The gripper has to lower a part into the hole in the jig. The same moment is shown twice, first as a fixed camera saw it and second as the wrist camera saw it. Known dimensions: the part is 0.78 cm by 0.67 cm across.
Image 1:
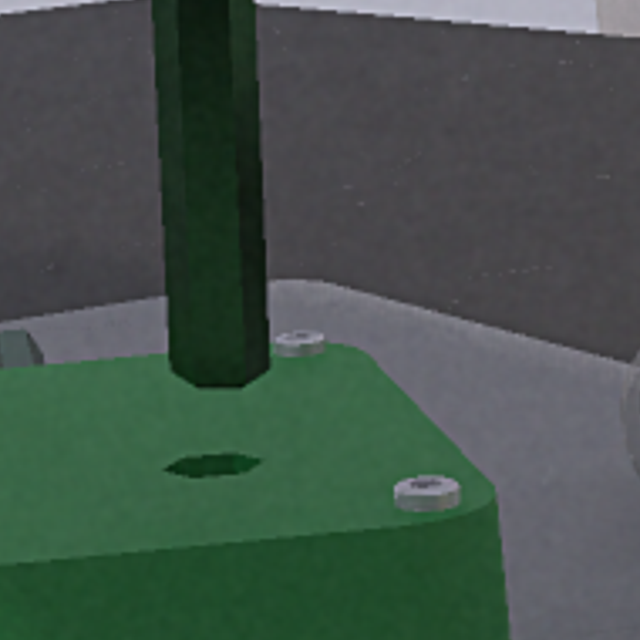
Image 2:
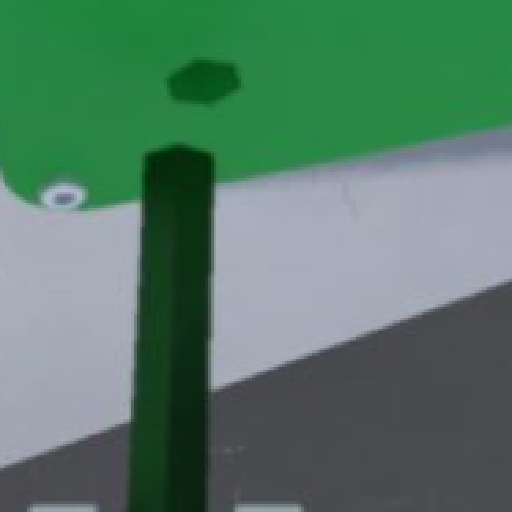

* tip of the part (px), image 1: (220, 375)
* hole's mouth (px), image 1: (213, 465)
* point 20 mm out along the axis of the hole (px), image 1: (187, 214)
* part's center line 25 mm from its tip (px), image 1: (205, 63)
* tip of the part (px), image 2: (179, 160)
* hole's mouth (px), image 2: (204, 82)
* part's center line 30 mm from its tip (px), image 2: (169, 464)
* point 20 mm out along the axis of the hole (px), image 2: (230, 259)
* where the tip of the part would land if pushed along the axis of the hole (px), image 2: (170, 94)
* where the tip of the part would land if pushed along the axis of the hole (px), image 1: (230, 474)
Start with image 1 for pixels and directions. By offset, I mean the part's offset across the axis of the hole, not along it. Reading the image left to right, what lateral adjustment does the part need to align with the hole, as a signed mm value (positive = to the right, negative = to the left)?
-1.2 mm
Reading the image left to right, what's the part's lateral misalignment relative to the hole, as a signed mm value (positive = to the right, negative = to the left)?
+1.2 mm
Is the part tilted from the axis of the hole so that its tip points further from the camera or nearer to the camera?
further
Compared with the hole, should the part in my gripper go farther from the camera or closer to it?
It should go farther from the camera.
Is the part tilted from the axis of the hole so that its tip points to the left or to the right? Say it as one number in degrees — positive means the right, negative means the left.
-3
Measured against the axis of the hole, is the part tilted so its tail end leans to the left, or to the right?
right
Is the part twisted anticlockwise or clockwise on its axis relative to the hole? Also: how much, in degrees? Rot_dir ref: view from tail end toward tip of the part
clockwise, 8 deg
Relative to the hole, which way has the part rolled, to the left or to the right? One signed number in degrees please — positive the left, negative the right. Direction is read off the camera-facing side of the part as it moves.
8
